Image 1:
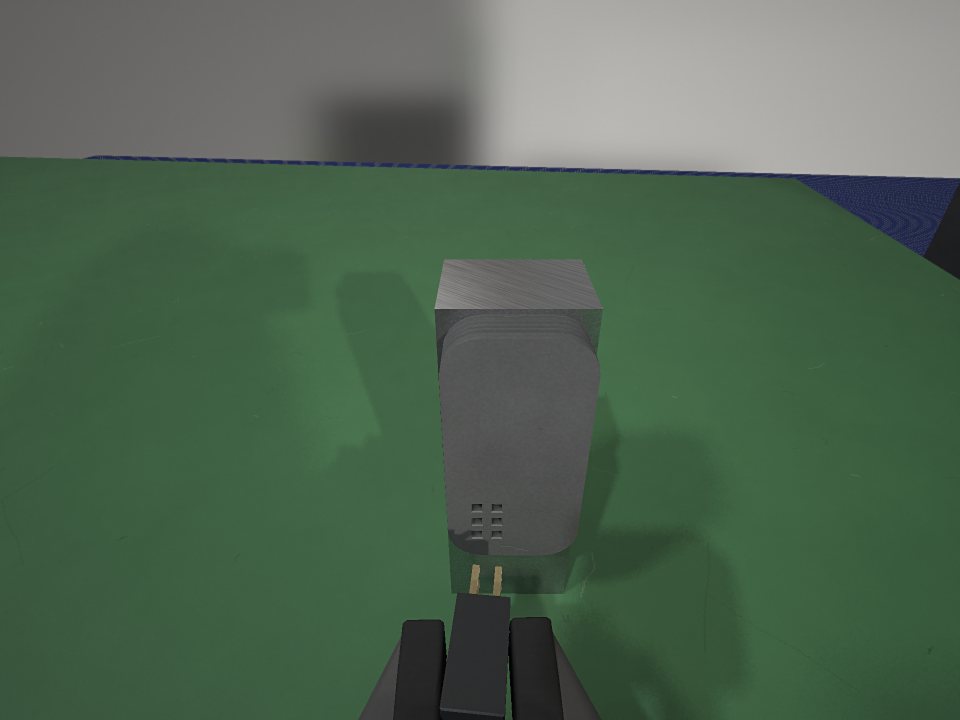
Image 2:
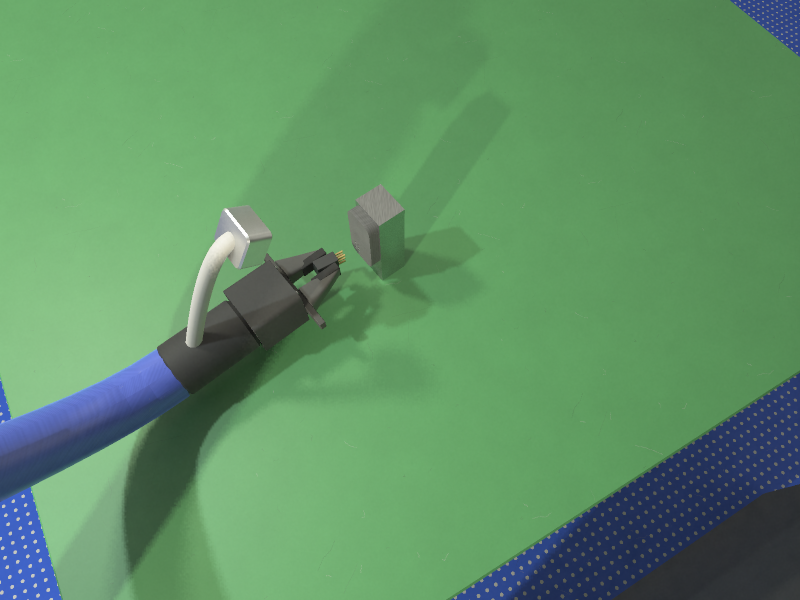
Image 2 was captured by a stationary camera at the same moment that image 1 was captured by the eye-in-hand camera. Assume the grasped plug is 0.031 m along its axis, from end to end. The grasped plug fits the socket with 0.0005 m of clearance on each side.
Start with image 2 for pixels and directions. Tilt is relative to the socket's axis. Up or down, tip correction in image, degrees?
Up 6°

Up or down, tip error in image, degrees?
Down 6°

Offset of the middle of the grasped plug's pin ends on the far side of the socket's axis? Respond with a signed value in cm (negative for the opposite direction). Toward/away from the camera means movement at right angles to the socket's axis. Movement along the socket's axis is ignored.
+0.09
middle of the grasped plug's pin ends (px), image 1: (487, 582)
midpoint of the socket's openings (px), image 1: (487, 522)
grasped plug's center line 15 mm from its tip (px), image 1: (481, 646)
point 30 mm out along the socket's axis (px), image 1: (487, 638)
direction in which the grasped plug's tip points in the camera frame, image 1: [0.10, -0.49, 0.87]
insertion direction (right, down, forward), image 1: [0.01, -0.54, 0.84]
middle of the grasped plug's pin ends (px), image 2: (343, 255)
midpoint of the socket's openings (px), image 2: (357, 246)
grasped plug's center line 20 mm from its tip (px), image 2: (326, 264)
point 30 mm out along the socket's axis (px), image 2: (332, 262)
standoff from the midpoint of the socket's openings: 1.64 cm
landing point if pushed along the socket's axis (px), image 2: (357, 247)
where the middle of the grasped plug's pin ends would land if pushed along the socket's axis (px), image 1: (487, 524)

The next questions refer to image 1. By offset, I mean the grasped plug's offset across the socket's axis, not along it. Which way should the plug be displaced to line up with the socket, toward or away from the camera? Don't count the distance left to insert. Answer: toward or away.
toward
